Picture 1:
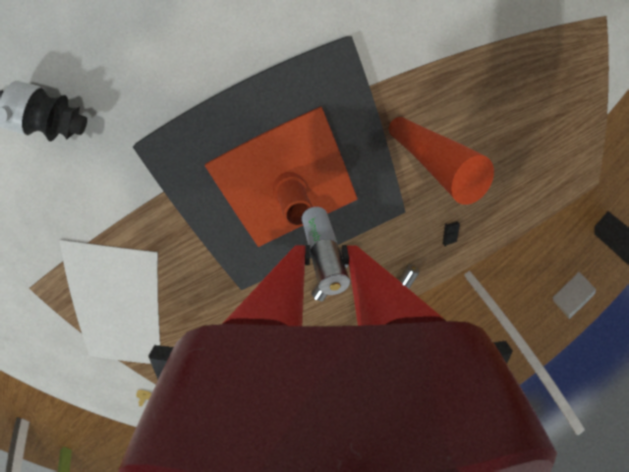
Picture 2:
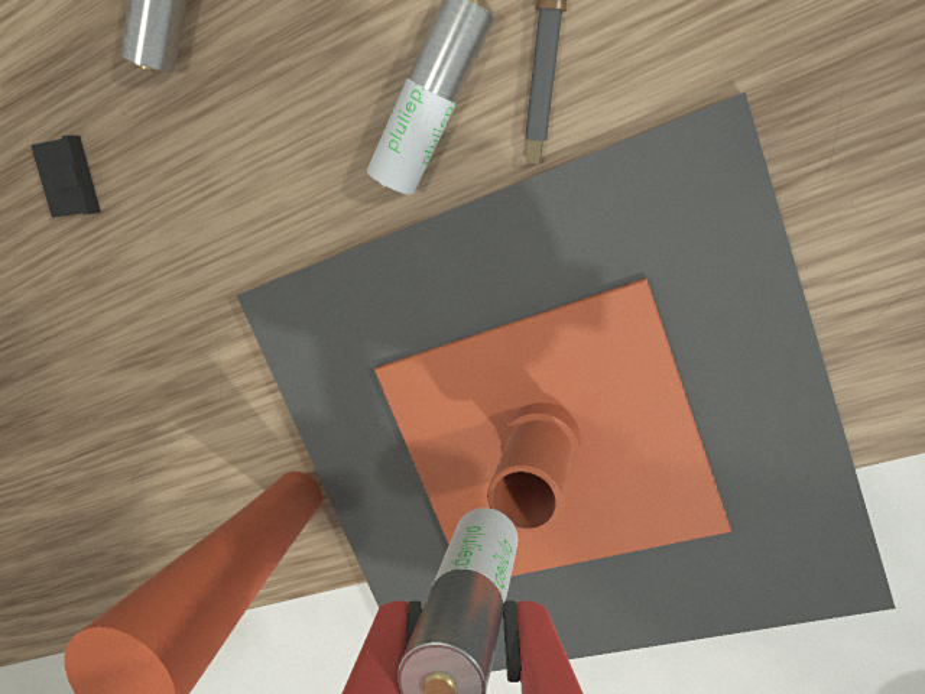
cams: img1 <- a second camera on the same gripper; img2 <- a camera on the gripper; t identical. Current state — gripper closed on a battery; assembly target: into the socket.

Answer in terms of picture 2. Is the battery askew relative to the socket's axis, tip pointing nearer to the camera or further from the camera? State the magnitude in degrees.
6° further
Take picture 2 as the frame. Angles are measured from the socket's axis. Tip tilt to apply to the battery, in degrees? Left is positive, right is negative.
-2°
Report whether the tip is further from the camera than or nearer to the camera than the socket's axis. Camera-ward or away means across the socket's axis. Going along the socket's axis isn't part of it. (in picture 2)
further
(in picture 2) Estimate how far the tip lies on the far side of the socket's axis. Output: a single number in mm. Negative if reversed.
5.6
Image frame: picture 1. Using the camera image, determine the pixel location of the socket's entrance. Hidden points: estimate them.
(299, 214)
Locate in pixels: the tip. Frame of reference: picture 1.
(314, 217)
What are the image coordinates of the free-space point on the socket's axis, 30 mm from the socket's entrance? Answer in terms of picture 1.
(310, 244)
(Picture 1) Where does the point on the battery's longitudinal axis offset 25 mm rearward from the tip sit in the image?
(323, 247)
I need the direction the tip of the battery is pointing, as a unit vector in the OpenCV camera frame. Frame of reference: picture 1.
[-0.18, -0.65, 0.74]
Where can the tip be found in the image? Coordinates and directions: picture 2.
(486, 536)
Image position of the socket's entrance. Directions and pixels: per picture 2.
(524, 500)
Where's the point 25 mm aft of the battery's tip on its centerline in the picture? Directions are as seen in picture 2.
(468, 597)
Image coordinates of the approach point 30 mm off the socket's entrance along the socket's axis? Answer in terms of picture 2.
(501, 574)
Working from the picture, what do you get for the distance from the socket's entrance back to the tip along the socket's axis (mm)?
11.2
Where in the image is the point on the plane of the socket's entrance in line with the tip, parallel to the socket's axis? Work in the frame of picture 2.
(496, 511)
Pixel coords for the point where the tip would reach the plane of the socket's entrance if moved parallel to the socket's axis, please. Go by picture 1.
(310, 206)
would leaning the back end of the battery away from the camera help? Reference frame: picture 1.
no
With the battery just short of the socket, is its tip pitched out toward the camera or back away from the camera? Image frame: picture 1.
Out toward the camera
